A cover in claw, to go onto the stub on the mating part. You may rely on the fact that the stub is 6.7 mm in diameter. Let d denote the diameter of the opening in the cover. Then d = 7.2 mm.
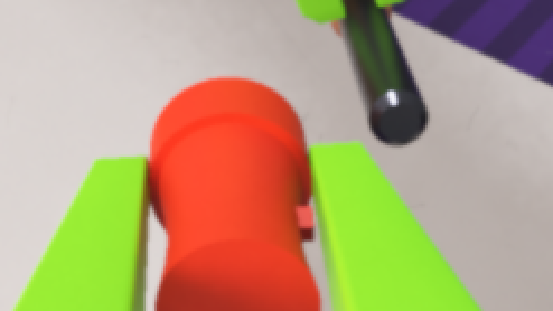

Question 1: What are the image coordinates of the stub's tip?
(399, 122)

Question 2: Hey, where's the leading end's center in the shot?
(228, 147)

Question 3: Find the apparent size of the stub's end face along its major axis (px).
42 px

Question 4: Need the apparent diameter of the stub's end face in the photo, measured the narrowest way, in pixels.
38 px

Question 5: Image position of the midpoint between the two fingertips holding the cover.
(229, 165)

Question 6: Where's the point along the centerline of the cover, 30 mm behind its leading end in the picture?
(236, 293)

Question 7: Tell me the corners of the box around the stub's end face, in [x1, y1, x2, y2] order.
[379, 103, 420, 141]

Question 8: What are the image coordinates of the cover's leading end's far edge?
(244, 213)

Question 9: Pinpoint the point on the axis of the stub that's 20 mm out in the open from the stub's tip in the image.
(428, 201)

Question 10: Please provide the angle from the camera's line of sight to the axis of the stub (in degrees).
24 deg

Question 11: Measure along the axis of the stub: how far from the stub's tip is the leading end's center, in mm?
1.5 mm

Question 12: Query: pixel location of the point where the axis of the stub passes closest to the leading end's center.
(401, 127)

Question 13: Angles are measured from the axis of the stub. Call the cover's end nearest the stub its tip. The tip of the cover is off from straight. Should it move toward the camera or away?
away

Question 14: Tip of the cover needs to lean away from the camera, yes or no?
Yes

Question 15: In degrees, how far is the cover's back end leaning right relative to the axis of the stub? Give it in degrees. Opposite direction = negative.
0

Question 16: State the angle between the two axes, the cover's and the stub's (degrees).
3 deg
